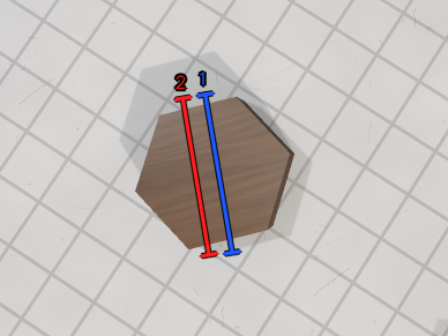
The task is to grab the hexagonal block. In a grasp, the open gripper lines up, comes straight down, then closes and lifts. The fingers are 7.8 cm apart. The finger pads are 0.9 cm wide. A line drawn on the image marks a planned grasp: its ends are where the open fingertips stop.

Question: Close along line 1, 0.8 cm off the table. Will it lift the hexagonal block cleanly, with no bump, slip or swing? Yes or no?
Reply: Yes
